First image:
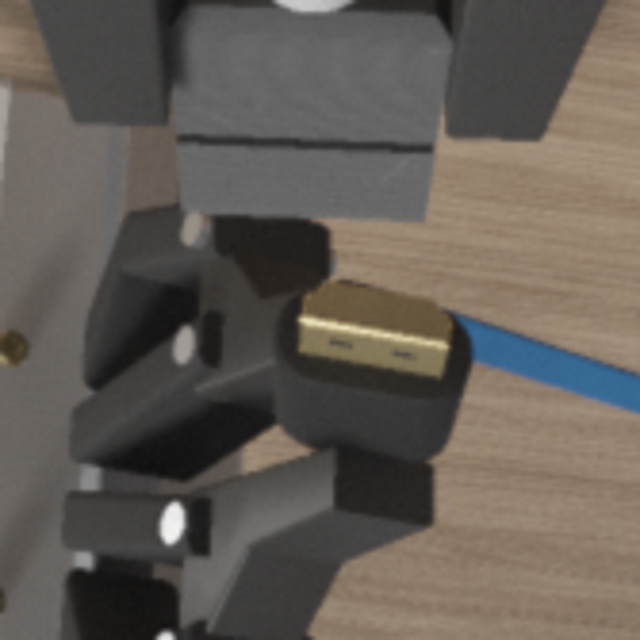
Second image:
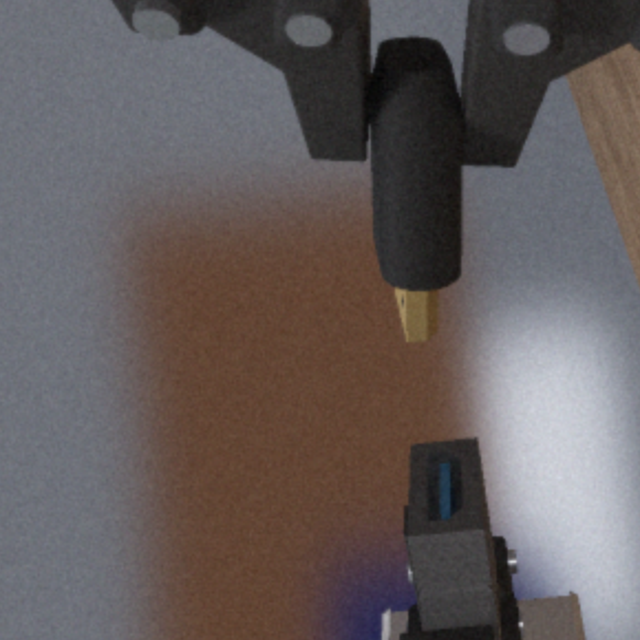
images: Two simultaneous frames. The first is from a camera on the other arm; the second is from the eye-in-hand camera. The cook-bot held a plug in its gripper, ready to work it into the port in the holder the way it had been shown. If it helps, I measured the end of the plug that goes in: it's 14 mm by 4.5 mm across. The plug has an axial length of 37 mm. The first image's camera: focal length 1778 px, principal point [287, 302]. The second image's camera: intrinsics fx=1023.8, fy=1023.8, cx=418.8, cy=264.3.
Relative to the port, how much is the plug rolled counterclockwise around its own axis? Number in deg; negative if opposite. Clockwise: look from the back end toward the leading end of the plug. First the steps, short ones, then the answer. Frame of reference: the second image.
Across its leading end, its midline runs from [400, 317] to [433, 314]
Matched to the port, that would run from [400, 315] to [433, 315]
So it's rolled about 8° counterclockwise
So: +8
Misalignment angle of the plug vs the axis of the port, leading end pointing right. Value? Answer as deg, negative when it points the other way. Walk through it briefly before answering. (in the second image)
Leading end at [416, 315]
30 mm back along its center line: [414, 106]
If it were straight, that would be at [381, 109]
The difference has a component of 32.5 px right
At about 8.09 px/mm, that's 32.5 / 8.09 = 4.0 mm
Its back end leans asin(4.0 / 30) = 8° that way, so its leading end points left
So: -8
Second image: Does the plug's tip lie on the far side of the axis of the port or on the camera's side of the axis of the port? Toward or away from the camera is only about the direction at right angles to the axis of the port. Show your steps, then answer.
The second image: leading end at [416, 315], port at [444, 484]
The first image: leading end at [378, 311], port at [305, 164]
Let g be the gap along the axis, d the offset away from the second image's camera, and s the offset to the right in the second image
s ≈ 0.1 mm
In the second image it looks 22.9 mm out along the axis: 0.77 g + 0.64 d = 22.9
In the first image it looks 7.4 mm across the axis (right is positive): 1.0 d + 0.1 s = 7.4
Solving: g = 23.6 mm, d = 7.4 mm
So: Far side
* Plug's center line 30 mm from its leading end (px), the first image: [364, 408]
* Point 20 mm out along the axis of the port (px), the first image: [300, 283]
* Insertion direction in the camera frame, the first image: [0.01, -0.48, -0.88]
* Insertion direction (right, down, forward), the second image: [0.14, 0.87, 0.46]
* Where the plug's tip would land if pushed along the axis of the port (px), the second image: [439, 451]
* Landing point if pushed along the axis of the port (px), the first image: [395, 174]
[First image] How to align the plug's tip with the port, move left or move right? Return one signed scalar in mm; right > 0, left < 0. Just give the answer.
-7.4
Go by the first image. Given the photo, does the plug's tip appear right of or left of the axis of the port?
Right
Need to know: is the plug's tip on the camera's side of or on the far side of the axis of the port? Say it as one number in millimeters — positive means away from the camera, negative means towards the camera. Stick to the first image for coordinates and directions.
-0.3
